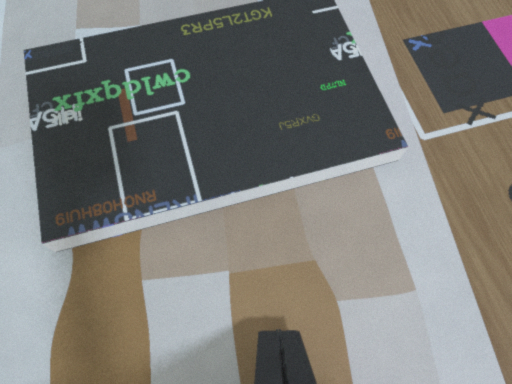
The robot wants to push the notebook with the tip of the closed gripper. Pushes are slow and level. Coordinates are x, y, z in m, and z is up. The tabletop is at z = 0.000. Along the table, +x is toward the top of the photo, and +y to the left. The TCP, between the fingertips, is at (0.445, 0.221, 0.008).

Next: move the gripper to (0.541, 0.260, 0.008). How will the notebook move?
It slides, and turns clockwise by about 15° (seen from above).

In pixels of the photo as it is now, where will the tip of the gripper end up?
(186, 110)

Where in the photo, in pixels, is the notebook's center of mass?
(207, 104)

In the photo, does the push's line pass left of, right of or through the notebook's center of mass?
Left of it

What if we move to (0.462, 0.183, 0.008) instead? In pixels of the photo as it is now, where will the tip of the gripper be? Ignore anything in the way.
(378, 287)

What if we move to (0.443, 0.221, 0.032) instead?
(283, 338)

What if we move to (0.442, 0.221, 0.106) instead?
(323, 302)

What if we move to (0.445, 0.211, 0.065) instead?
(336, 316)

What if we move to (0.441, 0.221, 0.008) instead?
(278, 348)

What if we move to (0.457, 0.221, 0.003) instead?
(276, 303)
